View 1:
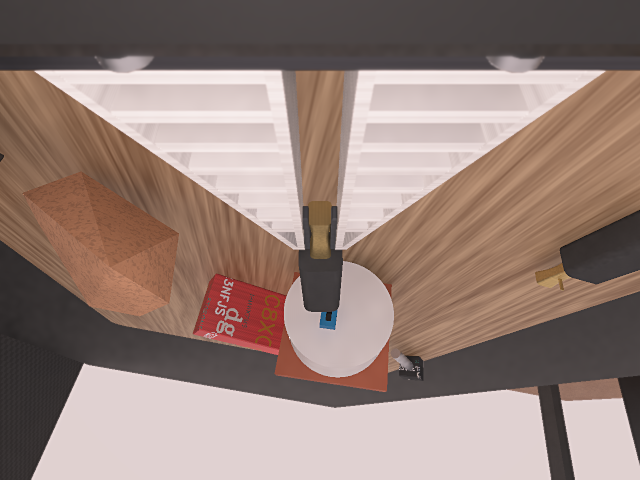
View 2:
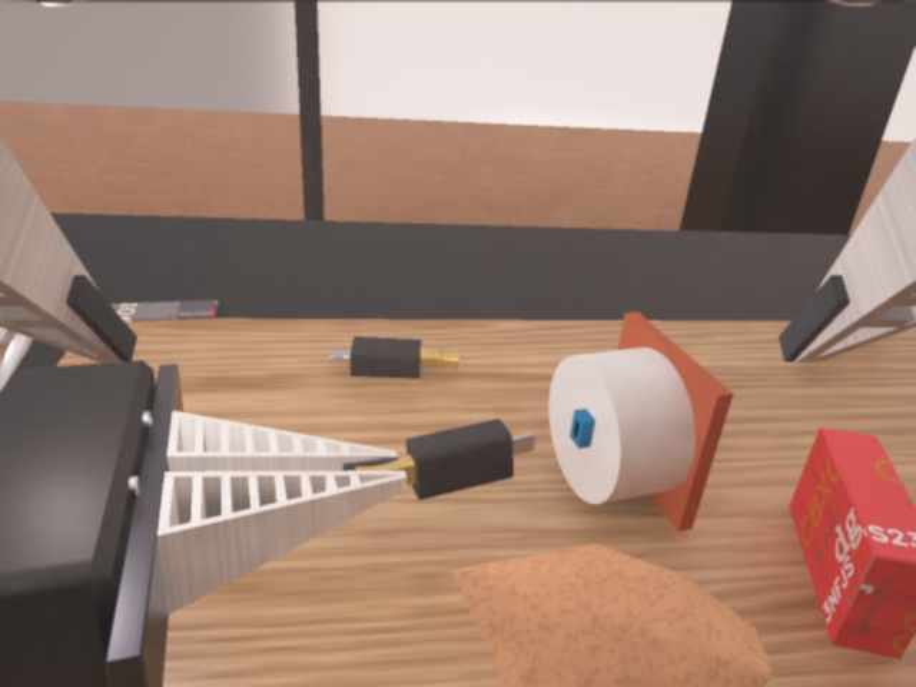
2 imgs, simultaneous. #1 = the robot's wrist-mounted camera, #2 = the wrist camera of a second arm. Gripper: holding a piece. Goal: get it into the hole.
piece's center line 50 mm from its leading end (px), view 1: [320, 222]
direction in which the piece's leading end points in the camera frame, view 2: [0.95, -0.17, 0.27]
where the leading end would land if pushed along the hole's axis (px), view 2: [580, 434]

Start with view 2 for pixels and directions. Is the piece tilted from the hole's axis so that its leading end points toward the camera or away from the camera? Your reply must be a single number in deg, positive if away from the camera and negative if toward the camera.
-2

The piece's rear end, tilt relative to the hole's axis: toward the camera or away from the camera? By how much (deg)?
away, 2°
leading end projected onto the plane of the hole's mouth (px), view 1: [321, 313]
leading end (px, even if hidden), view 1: [321, 301]
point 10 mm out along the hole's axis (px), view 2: [547, 433]
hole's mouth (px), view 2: [576, 429]
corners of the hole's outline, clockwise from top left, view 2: [576, 419], [579, 423], [576, 439], [573, 435]

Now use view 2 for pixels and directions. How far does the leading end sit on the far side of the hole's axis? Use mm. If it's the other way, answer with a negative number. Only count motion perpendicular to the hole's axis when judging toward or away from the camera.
-2

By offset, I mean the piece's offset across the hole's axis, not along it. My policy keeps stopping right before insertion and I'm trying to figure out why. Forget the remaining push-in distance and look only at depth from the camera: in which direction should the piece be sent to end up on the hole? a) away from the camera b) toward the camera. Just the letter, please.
a
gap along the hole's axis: 16 mm
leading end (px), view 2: [533, 441]
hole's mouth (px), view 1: [329, 313]

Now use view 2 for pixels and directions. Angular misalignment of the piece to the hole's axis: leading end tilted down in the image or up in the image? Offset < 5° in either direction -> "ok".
ok

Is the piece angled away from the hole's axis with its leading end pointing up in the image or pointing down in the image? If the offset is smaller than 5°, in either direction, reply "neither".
neither
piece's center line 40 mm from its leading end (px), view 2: [406, 470]

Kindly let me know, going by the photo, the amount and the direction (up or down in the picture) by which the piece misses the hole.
Down, 2 mm
